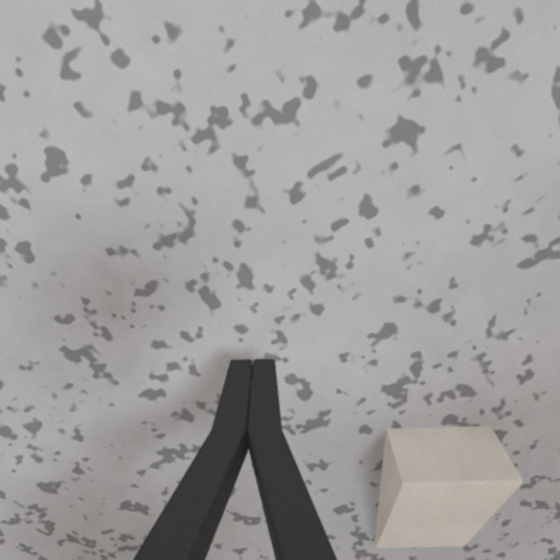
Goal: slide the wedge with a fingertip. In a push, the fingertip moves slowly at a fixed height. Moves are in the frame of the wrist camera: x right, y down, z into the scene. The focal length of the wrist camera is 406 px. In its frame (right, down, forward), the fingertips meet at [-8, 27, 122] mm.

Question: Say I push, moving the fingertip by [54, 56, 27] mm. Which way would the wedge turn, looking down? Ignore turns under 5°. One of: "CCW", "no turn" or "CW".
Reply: no turn

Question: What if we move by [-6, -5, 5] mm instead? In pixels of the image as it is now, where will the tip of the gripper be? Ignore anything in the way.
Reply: [236, 352]
